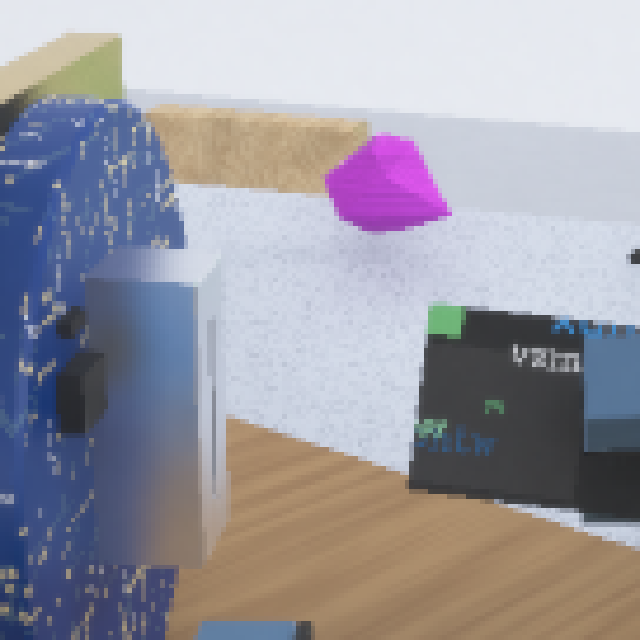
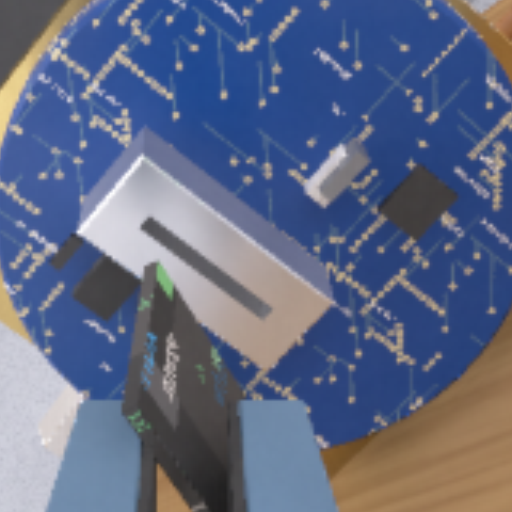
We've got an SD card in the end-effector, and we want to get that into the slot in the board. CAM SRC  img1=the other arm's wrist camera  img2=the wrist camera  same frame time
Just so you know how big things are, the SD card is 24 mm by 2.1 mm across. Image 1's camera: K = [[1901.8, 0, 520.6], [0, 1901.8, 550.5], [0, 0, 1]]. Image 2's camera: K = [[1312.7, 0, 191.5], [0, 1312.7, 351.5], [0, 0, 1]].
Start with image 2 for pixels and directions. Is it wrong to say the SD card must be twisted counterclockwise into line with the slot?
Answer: No

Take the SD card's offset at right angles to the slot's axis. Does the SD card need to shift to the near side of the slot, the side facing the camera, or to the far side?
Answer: far

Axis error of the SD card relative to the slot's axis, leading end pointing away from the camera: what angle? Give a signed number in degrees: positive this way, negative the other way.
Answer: -6

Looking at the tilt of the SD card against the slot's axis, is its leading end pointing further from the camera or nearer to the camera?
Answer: Nearer

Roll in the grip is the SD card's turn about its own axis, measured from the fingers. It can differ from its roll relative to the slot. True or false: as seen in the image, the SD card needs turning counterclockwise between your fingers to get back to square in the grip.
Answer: False

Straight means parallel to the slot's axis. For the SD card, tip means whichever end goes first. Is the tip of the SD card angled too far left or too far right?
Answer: Too far right

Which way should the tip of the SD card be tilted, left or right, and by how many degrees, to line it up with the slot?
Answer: Left, 3 degrees
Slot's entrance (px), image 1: [213, 410]
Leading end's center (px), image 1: [419, 397]
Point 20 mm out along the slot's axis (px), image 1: [368, 420]
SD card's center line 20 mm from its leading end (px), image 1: [574, 415]
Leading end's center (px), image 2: [196, 332]
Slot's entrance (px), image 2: [207, 269]
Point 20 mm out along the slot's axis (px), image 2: [209, 329]
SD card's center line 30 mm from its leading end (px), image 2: [184, 475]
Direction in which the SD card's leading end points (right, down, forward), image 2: [0.05, -0.55, 0.83]
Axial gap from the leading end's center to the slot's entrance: 26.4 mm
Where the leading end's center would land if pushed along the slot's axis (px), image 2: [195, 252]
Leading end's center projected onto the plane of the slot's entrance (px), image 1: [214, 384]
